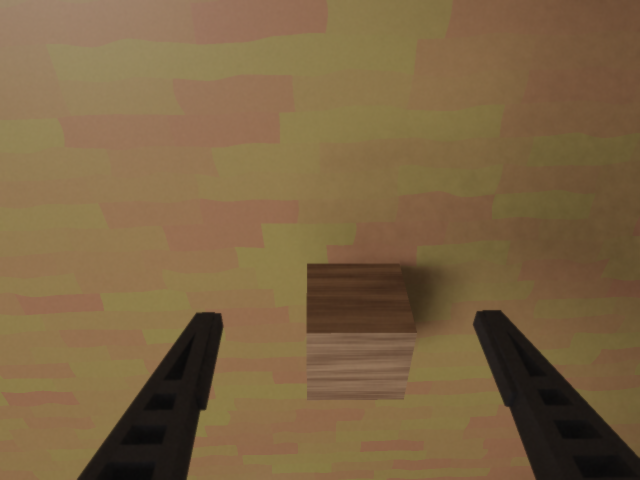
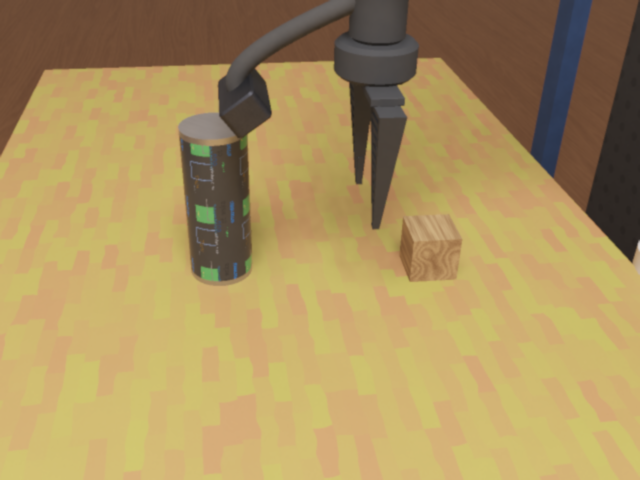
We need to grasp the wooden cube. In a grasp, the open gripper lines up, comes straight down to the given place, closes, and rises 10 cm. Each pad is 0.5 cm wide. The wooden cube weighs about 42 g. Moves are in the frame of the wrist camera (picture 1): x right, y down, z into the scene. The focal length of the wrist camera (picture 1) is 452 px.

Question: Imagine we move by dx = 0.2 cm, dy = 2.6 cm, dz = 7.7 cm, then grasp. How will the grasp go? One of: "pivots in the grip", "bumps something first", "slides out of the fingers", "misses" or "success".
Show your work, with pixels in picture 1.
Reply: Open fingertips: (266, 347) and (419, 346)
Their height above the table: 2.5 cm
Way in: clear.
The fingers overlap it by 1.6 cm from their tips.
Width at the pads: 4.1 cm
Once gripped, the pads press on it head-on.
Weight: about 42 g
Center of mass: (354, 330), 0.6 cm horizontally from the middle of where it's gripped
The pads can hold that.
Answer: success

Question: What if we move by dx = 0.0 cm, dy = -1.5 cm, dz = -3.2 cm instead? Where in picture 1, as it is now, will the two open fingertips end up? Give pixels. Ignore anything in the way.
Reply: (187, 270) and (528, 268)

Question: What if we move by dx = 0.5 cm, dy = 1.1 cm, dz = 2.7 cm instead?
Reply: (257, 339) and (462, 337)

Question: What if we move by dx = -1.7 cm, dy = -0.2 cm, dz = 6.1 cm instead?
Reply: (213, 287) and (380, 285)
